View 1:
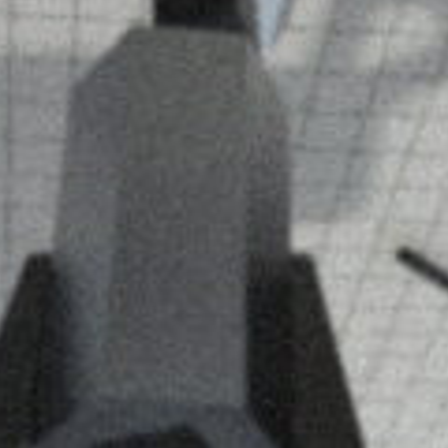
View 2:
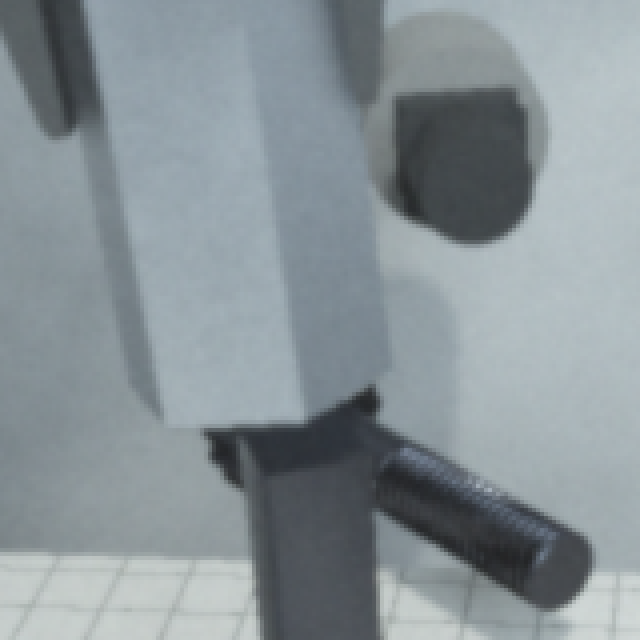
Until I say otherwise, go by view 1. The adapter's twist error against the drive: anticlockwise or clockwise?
The twist error is anticlockwise.
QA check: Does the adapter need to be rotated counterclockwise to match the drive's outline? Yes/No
No
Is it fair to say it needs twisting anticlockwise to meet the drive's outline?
No
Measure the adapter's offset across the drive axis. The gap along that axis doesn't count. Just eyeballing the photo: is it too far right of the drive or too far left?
It's too far left.
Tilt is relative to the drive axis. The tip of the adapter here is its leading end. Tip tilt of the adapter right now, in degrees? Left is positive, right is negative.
-4°
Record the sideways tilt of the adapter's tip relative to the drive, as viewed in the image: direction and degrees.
Right, 4°
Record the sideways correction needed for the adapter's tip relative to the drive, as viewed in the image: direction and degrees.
Left, 4°
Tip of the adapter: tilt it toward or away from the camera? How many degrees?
Toward, 4°
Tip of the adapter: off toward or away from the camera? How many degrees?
Away, 4°
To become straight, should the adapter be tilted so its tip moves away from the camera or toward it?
It should be tilted so its tip moves toward the camera.
